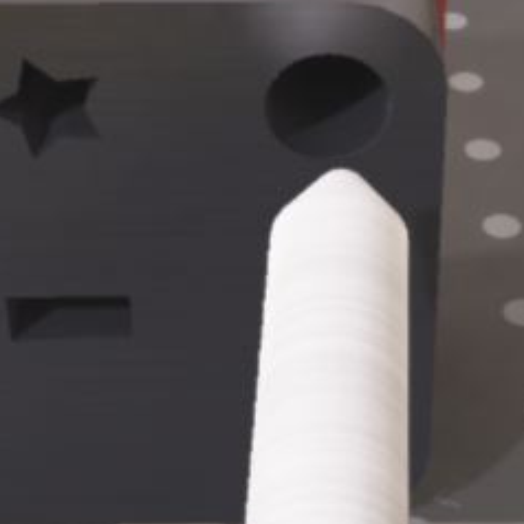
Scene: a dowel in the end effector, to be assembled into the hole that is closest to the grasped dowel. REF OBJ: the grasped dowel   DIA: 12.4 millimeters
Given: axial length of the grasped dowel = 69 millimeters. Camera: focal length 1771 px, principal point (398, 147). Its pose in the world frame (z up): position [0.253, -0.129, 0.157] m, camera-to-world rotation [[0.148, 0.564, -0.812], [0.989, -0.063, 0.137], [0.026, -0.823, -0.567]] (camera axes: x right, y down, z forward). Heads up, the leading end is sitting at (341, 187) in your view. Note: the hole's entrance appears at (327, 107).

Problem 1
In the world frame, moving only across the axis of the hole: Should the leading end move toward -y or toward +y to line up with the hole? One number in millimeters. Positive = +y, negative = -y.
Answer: -1.1

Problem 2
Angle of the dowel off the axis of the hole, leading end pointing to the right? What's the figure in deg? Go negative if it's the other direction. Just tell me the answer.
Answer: 3

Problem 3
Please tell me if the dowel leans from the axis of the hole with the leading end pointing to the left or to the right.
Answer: right

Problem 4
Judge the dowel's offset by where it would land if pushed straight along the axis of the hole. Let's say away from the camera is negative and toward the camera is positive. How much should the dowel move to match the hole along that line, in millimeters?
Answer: +1.1 mm

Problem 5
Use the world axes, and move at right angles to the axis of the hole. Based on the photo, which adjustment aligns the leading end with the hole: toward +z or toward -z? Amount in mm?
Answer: 1.1 mm +z

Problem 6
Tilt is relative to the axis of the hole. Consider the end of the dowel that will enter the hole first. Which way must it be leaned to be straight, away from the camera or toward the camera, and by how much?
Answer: Away from the camera, 5°

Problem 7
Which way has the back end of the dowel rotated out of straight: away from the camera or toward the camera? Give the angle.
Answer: Away from the camera, 5°

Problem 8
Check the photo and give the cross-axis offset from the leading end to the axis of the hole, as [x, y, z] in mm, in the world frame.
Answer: [-0.1, -1.1, 1.1]
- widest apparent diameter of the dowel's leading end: 47 px
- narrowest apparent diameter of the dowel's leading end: 36 px
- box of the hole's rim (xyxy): [264, 53, 391, 159]
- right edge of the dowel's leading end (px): (365, 187)
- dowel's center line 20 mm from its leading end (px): (335, 340)
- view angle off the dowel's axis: 41 deg
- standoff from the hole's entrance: 12.1 mm
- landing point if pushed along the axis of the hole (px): (338, 116)
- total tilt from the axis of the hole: 6 deg
